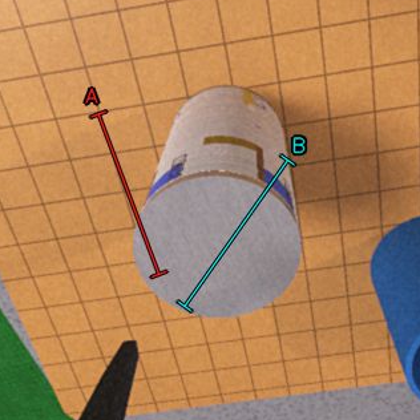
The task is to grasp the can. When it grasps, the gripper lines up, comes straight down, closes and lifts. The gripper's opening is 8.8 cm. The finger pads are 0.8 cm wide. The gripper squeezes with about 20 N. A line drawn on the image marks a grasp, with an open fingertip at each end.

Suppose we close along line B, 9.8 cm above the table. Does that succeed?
Yes.
